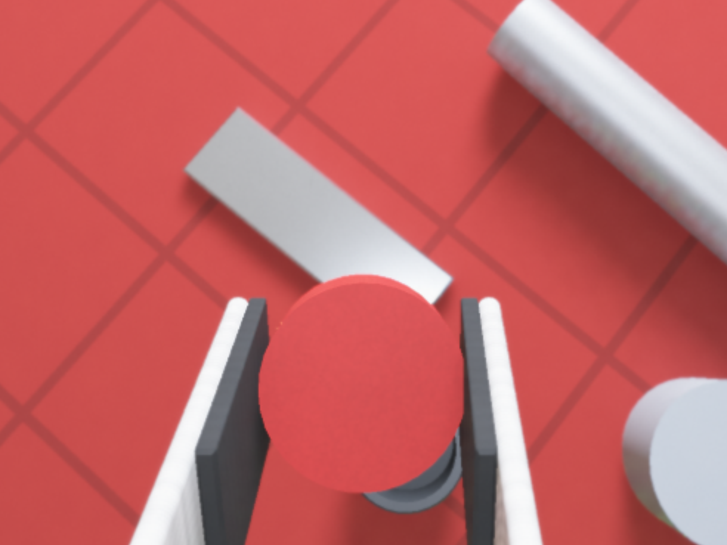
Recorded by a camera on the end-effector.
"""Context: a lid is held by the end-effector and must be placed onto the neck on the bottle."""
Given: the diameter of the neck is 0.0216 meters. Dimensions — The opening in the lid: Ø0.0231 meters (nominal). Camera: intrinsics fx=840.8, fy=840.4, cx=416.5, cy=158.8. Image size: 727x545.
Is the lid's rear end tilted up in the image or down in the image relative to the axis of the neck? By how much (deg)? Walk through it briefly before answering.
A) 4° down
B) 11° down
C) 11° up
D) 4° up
Leading end at (362, 366)
10 mm back along its center line: (363, 382)
If it were straight, that would be at (358, 367)
The difference has a component of 14.6 px down in the image
At about 7.65 px/mm, that's 14.6 / 7.65 = 1.9 mm
Its rear end leans asin(1.9 / 10) = 11° that way, so its leading end points up in the image
So: B
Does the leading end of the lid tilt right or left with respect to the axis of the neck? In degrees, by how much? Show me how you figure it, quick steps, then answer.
Leading end at (362, 366)
10 mm back along its center line: (363, 382)
If it were straight, that would be at (358, 367)
The difference has a component of 5.4 px right
At about 7.41 px/mm, that's 5.4 / 7.41 = 0.7 mm
Its rear end leans asin(0.7 / 10) = 4° that way, so its leading end points left
So: left, 4°
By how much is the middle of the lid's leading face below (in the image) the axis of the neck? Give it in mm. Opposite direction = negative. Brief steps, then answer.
Leading end at (362, 366), neck at (405, 448)
Gap along the axis ≈ 27.0 mm
Pushed straight on, it lands at (372, 365)
Its miss has a component of 82.8 px up in the image
Scale that way ≈ 5.92 px/mm
Offset = 82.8 / 5.92 = 14.0 mm
So: -14.0
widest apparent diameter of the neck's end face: 125 px
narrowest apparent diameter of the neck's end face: 118 px
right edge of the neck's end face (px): (465, 448)
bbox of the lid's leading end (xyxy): [269, 273, 454, 460]
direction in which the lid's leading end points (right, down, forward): [-0.07, 0.04, 1.00]
